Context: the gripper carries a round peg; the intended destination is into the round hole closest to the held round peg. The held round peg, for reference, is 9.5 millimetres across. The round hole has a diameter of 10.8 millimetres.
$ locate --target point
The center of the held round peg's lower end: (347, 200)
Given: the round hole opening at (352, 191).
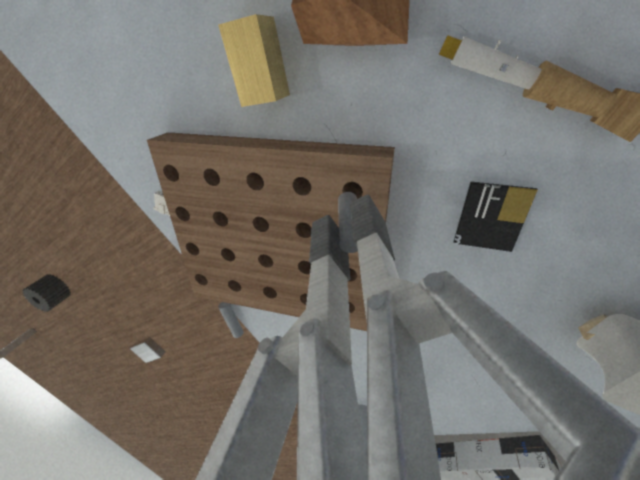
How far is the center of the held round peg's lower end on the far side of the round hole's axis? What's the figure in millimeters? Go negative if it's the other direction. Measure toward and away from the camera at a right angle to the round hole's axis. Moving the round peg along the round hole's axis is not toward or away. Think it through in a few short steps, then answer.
Tip at (347, 200), round hole at (352, 191)
Gap along the axis ≈ 12.0 mm
Pushed straight in, it lands at (352, 190)
Its miss has a component of 0.5 px nearer to the camera
Scale that way ≈ 1.77 px/mm
Offset = 0.5 / 1.77 = 0.3 mm
Answer: -0.3

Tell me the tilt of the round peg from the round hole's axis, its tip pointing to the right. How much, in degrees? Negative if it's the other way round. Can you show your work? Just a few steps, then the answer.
Tip at (347, 200)
30 mm back along its center line: (350, 236)
If it were straight, that would be at (332, 231)
The difference has a component of 18.4 px to the right
At about 2.44 px/mm, that's 18.4 / 2.44 = 7.5 mm
Its rear end leans asin(7.5 / 30) = 14° that way, so its tip points to the left
Answer: -14
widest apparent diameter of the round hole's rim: 21 px
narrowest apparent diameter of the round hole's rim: 19 px
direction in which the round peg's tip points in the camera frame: [0.03, -0.60, 0.80]
